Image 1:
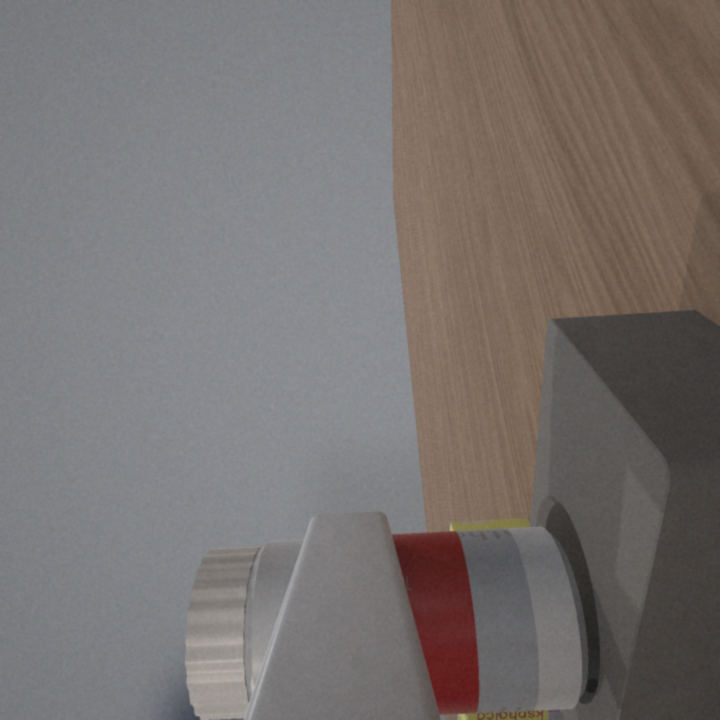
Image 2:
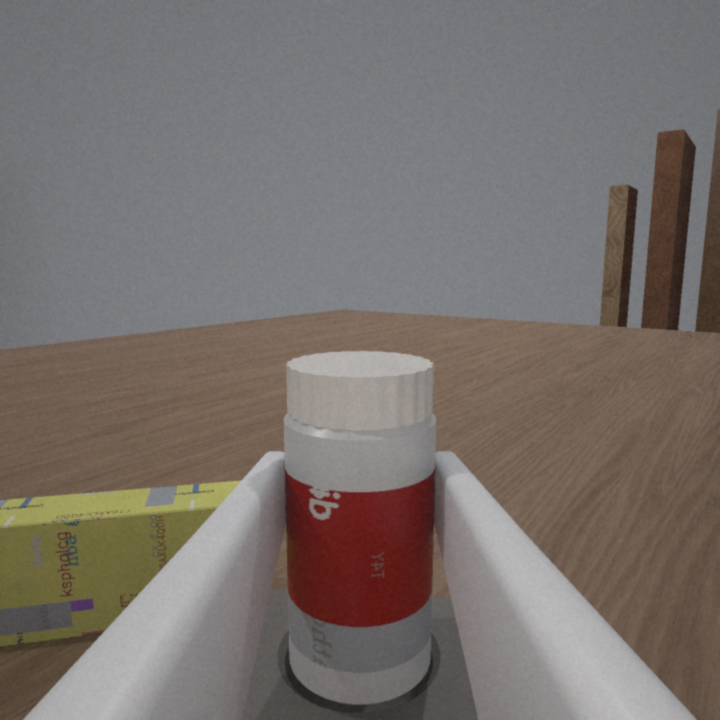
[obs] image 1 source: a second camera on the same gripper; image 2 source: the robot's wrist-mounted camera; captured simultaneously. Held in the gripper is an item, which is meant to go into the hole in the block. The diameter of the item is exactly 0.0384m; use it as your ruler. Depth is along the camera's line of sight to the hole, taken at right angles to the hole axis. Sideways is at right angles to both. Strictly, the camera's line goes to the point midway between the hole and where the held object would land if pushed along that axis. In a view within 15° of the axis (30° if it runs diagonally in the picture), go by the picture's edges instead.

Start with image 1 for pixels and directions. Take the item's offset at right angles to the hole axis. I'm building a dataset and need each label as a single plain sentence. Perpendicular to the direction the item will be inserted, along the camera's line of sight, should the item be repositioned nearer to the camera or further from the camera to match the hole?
It should be repositioned further from the camera.

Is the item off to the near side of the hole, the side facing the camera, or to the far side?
near

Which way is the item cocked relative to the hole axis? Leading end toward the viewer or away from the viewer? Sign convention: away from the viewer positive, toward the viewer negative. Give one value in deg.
0

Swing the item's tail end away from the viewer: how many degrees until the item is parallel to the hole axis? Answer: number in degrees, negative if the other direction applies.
0
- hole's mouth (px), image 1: (562,593)
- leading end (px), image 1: (560,611)
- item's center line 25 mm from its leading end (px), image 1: (452,617)
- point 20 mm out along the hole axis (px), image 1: (479,597)
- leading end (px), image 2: (359,656)
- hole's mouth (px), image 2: (358,649)
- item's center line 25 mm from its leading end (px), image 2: (359,573)
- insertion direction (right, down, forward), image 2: [0.00, 0.98, 0.17]
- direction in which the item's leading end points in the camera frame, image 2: [0.00, 0.98, 0.17]
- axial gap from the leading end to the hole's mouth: 2.4 mm
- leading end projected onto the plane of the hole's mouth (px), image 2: (359,664)
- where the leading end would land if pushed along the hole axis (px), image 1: (570,611)

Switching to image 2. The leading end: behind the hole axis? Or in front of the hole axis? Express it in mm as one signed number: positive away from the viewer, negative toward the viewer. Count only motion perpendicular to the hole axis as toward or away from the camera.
-6.0

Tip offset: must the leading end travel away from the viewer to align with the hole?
yes
